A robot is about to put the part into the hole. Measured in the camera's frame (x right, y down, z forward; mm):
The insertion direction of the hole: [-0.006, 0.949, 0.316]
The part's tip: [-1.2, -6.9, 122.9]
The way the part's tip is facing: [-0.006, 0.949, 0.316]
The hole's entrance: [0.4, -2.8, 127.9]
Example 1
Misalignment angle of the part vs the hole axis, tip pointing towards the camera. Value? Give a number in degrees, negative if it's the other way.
0
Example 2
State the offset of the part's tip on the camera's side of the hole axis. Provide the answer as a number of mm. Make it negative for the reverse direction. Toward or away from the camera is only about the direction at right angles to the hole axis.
3.4
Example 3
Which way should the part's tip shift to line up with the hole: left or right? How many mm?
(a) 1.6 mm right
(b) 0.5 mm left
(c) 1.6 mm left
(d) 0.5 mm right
a
